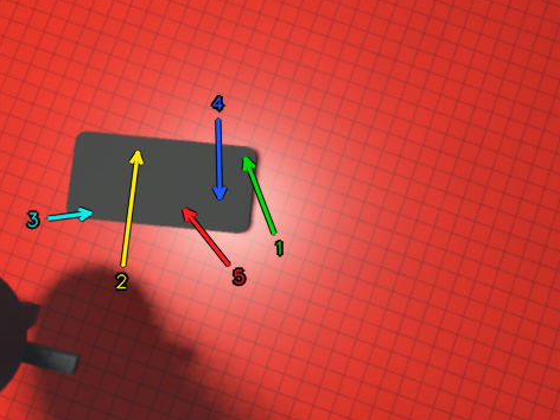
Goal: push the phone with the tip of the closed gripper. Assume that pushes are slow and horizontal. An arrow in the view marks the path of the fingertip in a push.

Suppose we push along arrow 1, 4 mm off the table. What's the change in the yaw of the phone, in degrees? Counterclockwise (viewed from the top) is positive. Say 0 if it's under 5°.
15
